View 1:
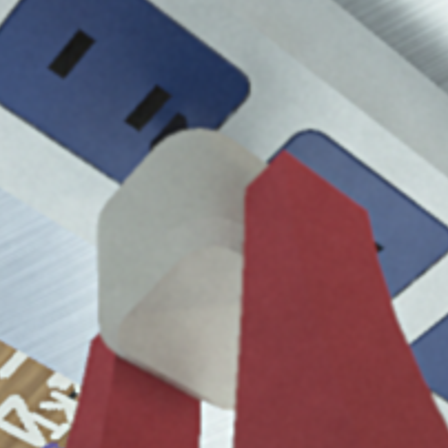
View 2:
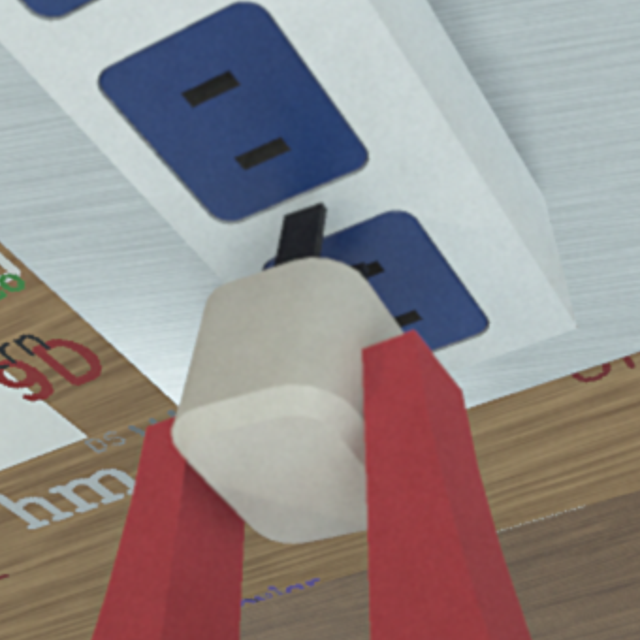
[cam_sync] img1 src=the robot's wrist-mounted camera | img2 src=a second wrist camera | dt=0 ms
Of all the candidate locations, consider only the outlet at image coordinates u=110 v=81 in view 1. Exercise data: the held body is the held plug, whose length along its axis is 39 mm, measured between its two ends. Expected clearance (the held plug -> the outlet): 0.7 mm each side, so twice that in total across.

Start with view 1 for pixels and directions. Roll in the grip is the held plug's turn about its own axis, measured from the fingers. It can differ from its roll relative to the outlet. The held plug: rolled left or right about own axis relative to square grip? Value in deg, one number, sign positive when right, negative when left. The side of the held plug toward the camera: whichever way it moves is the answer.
+1
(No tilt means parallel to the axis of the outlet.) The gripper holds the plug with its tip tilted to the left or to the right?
The tip is tilted to the left.
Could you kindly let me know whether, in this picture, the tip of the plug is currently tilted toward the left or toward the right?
The tip is tilted toward the left.
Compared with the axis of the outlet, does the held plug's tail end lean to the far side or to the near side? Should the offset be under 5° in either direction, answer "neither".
neither
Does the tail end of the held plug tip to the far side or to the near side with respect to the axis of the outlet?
near side
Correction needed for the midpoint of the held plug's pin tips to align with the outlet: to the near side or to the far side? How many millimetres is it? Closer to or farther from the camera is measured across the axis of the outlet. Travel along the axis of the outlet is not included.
8.6 mm to the near side
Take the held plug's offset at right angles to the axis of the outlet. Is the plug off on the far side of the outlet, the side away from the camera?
Yes
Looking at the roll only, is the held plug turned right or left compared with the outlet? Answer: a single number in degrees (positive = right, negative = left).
+1
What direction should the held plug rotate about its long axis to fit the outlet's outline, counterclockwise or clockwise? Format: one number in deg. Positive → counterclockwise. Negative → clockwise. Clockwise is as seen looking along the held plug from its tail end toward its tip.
+1
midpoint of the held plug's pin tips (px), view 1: (203, 153)
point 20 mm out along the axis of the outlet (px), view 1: (95, 162)
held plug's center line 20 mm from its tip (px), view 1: (215, 235)
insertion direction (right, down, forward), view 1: [0.00, -0.64, 0.77]
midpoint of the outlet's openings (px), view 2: (378, 298)
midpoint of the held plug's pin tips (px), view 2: (327, 240)
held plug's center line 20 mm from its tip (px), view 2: (311, 349)
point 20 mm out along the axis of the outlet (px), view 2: (385, 409)
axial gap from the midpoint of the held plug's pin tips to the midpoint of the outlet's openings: 1.3 mm
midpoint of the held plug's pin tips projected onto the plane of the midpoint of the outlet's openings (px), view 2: (327, 233)
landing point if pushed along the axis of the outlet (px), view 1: (203, 148)
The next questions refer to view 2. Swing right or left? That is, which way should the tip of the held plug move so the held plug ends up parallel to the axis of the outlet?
left
